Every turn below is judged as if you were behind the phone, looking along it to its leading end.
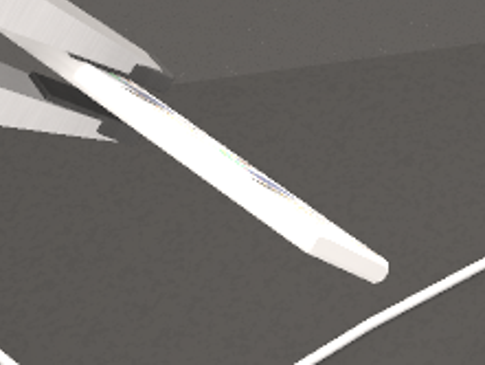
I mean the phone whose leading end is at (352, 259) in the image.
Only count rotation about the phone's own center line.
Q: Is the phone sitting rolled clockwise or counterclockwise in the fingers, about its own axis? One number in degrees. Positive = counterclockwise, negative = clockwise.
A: 10
